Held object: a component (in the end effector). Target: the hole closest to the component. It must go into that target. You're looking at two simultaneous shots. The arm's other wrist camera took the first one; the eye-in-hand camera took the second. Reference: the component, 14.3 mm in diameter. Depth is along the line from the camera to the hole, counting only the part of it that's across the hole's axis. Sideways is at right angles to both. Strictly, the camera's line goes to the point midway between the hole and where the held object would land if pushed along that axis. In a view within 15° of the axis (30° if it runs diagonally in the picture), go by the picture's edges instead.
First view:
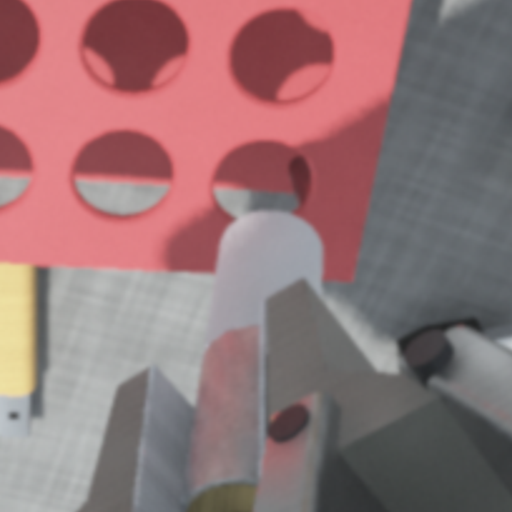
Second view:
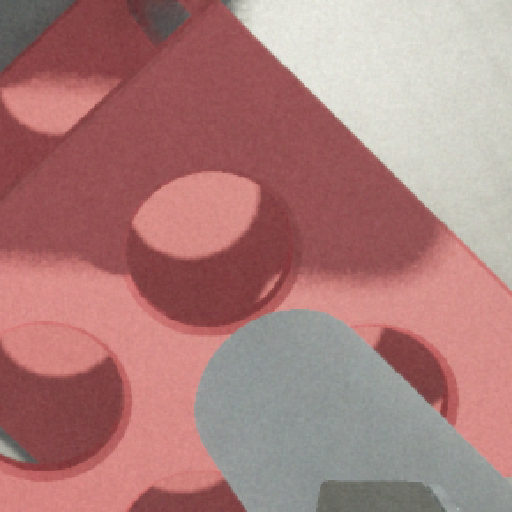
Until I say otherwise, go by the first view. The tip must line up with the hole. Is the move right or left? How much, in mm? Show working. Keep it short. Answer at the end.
Tip at (271, 250), hole at (263, 185)
Gap along the axis ≈ 20.6 mm
Pushed straight in, it lands at (257, 181)
Its miss has a component of 4.8 px left
Scale that way ≈ 6.55 px/mm
Offset = 4.8 / 6.55 = 0.7 mm
So: right, 0.7 mm
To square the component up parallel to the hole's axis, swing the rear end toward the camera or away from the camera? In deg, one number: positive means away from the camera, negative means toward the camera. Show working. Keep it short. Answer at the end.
Tip at (271, 250)
30 mm back along its center line: (256, 399)
If it were straight, that would be at (297, 381)
The difference has a component of 11.6 px away from the camera
At about 6.5 px/mm, that's 11.6 / 6.5 = 1.8 mm
Its rear end leans asin(1.8 / 30) = 3° that way, so its tip points toward the camera
So: -3
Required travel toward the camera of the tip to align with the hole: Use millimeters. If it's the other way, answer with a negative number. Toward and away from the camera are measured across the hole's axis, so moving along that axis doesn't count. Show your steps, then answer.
The first view: tip at (271, 250), hole at (263, 185)
The second view: tip at (282, 393), hole at (211, 253)
Let g be the gap along the axis, d the offset away from the first view's camera, and s the offset to the right in the first view
s ≈ -0.7 mm
In the first view it looks 9.1 mm out along the axis: 0.49 g + 0.87 d = 9.1
In the second view it looks 11.0 mm out along the axis: 0.48 g - 0.49 d - 0.73 s = 11.0
Solving: g = 20.7 mm, d = -1.2 mm
So: -1.2
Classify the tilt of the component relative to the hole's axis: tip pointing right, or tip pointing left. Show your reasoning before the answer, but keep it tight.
Tip at (271, 250)
30 mm back along its center line: (256, 399)
If it were straight, that would be at (297, 381)
The difference has a component of 44.9 px left
At about 8.35 px/mm, that's 44.9 / 8.35 = 5.4 mm
Its rear end leans asin(5.4 / 30) = 10° that way, so its tip points right
So: right
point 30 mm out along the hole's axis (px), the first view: (285, 292)
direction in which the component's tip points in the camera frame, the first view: [0.03, -0.70, 0.71]
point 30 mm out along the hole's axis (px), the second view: (323, 456)
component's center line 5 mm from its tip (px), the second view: (316, 434)
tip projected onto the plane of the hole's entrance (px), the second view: (212, 265)
